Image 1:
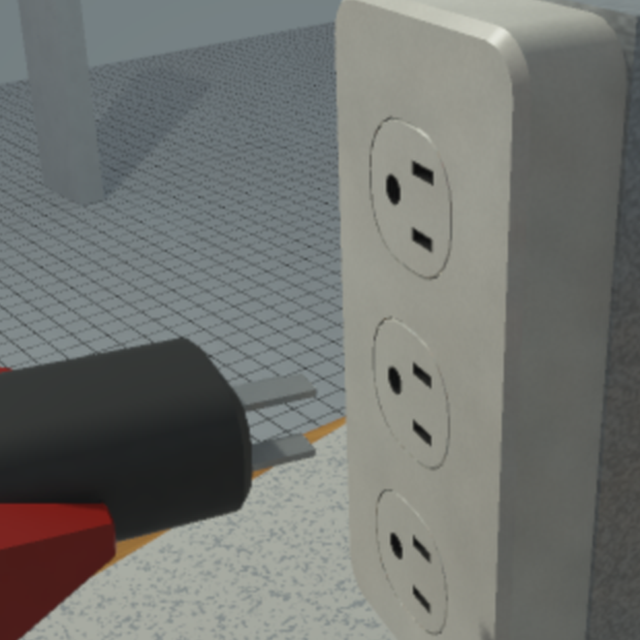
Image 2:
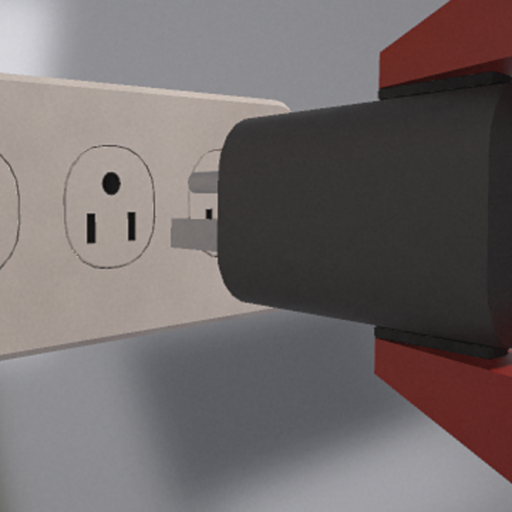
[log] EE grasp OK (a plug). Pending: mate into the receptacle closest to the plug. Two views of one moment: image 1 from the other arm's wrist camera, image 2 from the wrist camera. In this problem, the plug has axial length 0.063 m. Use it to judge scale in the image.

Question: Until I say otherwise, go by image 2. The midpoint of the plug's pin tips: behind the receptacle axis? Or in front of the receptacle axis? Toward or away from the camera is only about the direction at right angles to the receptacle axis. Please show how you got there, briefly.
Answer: Image 2: tip at (193, 209), receptacle at (111, 207)
Image 1: tip at (298, 401), receptacle at (409, 393)
Let g be the gap along the axis, d the offset away from image 2's camera, and s the offset downward in image 2
s ≈ 0.2 mm
In image 2 it looks 18.0 mm out along the axis: 0.6 g + 0.8 d = 18.0
In image 1 it looks 20.3 mm out along the axis: 0.91 g - 0.24 d - 0.35 s = 20.3
Solving: g = 23.6 mm, d = 4.8 mm
=> Behind
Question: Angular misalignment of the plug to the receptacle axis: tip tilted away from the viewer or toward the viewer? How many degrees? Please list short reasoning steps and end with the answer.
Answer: If it were straight, the plug would be seen about 45° from end-on
It's seen about 47° from end-on
Its rear end leans 47 - 45 = 2° away from the viewer, so its tip points toward the viewer
=> Toward, 2 degrees
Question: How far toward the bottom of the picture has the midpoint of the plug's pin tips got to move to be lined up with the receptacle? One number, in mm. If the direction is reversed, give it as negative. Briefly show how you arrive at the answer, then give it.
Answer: Tip at (193, 209), receptacle at (111, 207)
Gap along the axis ≈ 23.7 mm
Pushed straight in, it lands at (126, 208)
Its miss has a component of 0.7 px toward the bottom of the picture
Scale that way ≈ 3.96 px/mm
Offset = 0.7 / 3.96 = 0.2 mm
=> -0.2
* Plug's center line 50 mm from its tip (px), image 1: (32, 461)
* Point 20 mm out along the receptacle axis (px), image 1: (316, 417)
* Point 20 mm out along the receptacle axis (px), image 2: (166, 207)
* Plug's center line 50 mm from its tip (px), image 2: (440, 214)
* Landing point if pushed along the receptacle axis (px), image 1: (409, 373)
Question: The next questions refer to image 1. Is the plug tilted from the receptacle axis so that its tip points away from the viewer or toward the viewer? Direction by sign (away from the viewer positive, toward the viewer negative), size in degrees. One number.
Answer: 1
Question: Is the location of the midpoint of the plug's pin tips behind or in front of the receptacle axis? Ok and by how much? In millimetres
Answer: In front, 2.8 mm
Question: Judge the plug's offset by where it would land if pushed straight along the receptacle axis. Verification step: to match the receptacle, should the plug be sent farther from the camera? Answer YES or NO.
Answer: YES
